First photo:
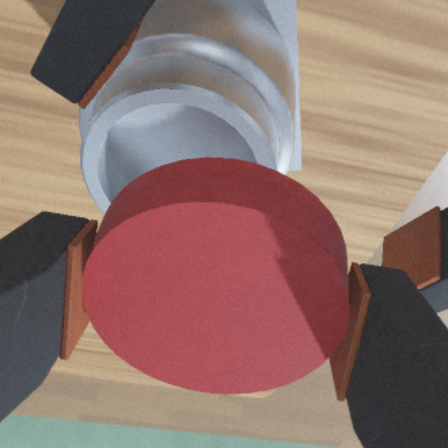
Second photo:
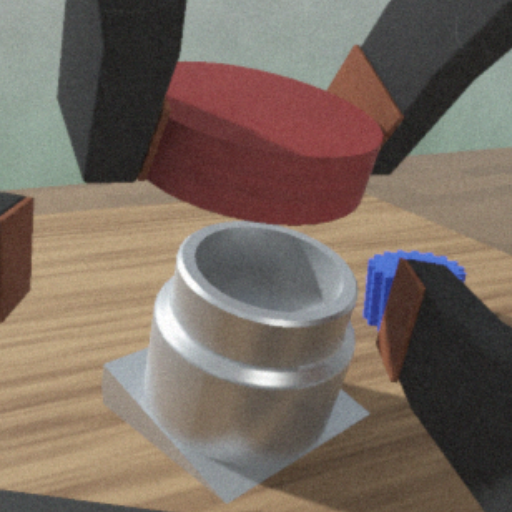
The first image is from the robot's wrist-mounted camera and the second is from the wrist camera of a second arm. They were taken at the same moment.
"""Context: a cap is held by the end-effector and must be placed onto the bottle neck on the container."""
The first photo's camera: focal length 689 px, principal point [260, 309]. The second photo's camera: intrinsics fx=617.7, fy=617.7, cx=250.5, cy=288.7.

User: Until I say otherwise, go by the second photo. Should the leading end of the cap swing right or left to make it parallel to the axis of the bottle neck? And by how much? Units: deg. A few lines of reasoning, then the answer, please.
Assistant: Leading end at [246, 166]
10 mm back along its center line: [256, 120]
If it were straight, that would be at [255, 120]
The difference has a component of 0.8 px right
At about 4.92 px/mm, that's 0.8 / 4.92 = 0.2 mm
Its rear end leans asin(0.2 / 10) = 1° that way, so its leading end points left
Answer: 1° right
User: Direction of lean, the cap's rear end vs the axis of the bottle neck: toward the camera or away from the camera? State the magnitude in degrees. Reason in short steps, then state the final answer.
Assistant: If it were straight, the cap would be seen about 67° from end-on
It's seen about 68° from end-on
Its rear end leans 68 - 67 = 1° away from the camera, so its leading end points toward the camera
Answer: 1° away
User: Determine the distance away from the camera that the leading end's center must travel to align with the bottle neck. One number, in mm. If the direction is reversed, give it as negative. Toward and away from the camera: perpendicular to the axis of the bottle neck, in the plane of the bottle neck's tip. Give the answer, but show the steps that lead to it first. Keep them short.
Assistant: The second photo: leading end at [246, 166], bottle neck at [269, 265]
The first photo: leading end at [222, 263], bottle neck at [178, 177]
Let g be the gap along the axis, d the offset away from the second photo's camera, and s the offset to the right in the second photo
s ≈ -10.2 mm
In the second photo it looks 19.3 mm out along the axis: 0.86 g + 0.52 d + 0.02 s = 19.3
In the first photo it looks 12.5 mm across the axis (right is positive): -0.49 d - 0.87 s = 12.5
Solving: g = 27.2 mm, d = -7.4 mm
Answer: 7.4
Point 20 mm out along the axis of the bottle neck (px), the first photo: [166, 232]
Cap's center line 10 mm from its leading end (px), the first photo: [217, 297]
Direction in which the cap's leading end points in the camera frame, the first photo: [0.06, -0.70, 0.71]
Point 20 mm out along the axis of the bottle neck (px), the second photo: [288, 192]
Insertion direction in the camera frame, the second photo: [-0.19, 0.81, 0.55]
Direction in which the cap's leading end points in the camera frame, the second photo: [-0.21, 0.81, 0.55]
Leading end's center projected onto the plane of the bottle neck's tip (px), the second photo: [225, 271]
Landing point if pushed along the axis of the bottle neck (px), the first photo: [232, 186]
